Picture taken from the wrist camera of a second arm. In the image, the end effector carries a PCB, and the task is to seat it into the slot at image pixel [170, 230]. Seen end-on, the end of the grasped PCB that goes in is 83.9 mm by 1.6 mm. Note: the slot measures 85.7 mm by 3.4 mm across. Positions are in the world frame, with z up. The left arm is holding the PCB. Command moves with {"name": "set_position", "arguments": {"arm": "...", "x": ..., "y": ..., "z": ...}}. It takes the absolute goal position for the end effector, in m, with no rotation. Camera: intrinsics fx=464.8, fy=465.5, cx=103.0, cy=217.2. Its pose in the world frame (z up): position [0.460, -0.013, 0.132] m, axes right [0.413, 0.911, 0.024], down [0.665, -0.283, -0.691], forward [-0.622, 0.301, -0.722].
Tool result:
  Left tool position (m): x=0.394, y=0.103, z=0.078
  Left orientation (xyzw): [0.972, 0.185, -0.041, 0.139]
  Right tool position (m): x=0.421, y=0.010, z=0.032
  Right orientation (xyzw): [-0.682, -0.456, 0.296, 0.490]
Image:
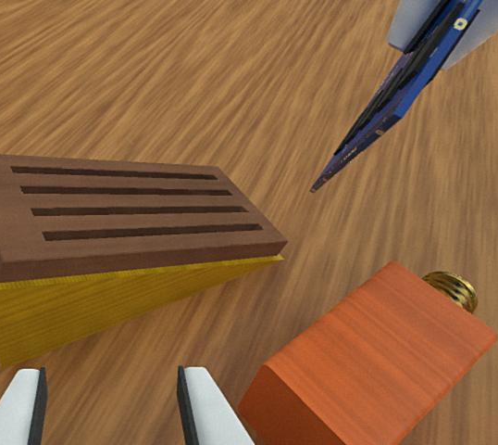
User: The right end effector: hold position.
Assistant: {"name": "set_position", "arguments": {"arm": "right", "x": 0.421, "y": 0.010, "z": 0.032}}
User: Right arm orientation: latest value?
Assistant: [-0.682, -0.456, 0.296, 0.490]
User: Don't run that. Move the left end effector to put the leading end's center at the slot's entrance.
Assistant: {"name": "set_position", "arguments": {"arm": "left", "x": 0.373, "y": 0.070, "z": 0.047}}
